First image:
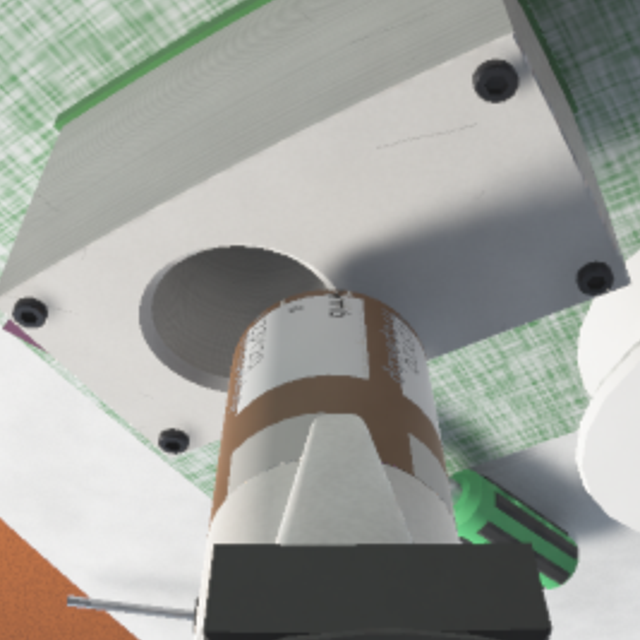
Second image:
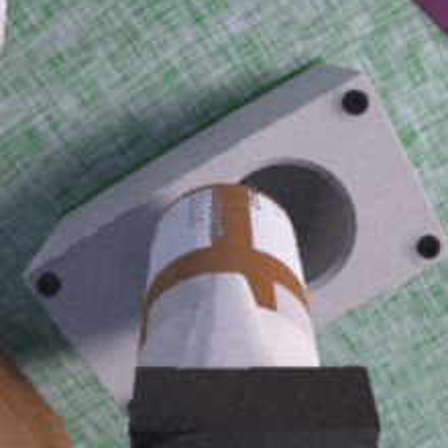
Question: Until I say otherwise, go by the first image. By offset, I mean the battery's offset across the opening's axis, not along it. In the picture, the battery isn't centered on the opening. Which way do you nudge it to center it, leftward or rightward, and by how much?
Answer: Leftward, 15.5 mm
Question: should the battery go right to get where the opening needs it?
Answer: no
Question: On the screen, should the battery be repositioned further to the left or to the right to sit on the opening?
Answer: It should be repositioned further to the left.
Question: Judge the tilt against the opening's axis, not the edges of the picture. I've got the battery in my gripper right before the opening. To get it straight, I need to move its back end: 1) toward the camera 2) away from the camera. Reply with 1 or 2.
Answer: 2
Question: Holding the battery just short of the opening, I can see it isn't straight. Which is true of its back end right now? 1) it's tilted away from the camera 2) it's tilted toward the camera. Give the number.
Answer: 2
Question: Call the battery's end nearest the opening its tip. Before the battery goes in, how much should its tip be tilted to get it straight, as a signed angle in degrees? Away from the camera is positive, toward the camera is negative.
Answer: -15°
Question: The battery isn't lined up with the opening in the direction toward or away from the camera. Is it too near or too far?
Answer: Too near
